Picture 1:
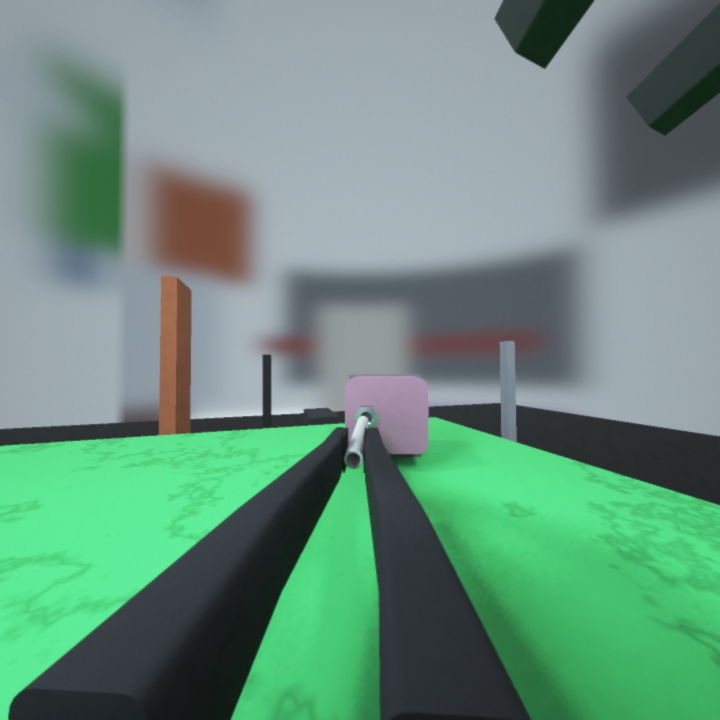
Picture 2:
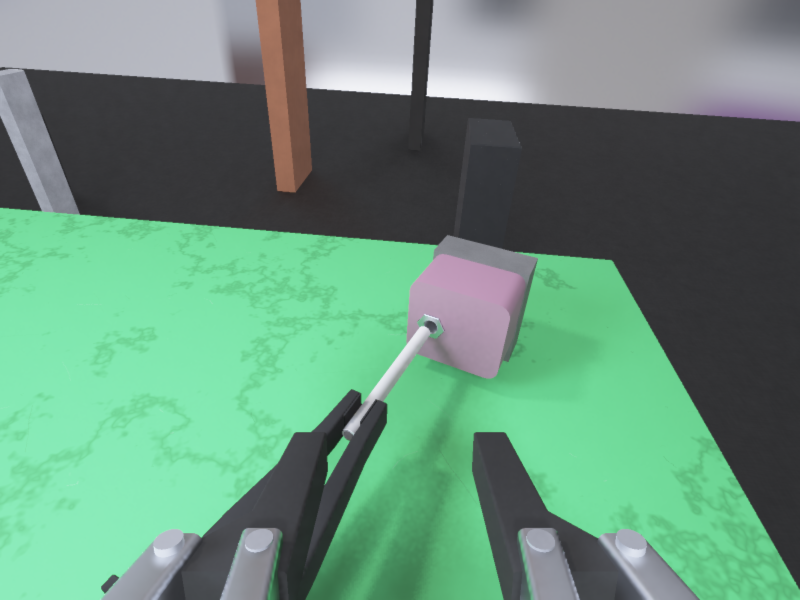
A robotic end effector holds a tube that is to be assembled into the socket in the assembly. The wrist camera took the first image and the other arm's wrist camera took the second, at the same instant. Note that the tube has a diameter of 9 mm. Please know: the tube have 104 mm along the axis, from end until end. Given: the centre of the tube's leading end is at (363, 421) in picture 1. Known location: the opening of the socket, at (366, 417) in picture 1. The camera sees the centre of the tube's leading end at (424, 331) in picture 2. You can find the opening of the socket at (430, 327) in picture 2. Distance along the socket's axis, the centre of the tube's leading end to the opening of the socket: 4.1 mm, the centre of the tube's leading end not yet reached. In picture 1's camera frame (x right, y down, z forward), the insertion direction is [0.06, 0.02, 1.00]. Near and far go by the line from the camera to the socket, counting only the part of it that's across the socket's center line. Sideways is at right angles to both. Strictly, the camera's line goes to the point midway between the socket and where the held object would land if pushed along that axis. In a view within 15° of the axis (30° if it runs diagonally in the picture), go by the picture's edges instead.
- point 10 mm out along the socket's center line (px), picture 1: (365, 420)
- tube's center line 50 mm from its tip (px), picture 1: (359, 434)
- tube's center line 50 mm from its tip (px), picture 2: (393, 374)
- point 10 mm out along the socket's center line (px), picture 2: (424, 335)
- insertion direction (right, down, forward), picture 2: [0.44, -0.50, 0.75]
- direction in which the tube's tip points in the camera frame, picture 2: [0.43, -0.48, 0.76]
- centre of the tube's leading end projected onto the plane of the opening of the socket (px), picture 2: (426, 328)
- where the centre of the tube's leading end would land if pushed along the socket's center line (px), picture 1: (363, 420)

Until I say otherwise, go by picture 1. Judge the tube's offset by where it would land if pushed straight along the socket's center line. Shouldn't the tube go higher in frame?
Yes

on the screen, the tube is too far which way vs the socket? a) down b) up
a

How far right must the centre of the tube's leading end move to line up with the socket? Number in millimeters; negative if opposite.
2.5

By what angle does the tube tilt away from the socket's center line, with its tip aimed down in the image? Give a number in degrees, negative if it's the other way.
1

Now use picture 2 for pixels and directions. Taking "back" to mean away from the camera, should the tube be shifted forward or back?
forward

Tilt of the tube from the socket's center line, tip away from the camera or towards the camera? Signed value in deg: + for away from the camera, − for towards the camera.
1
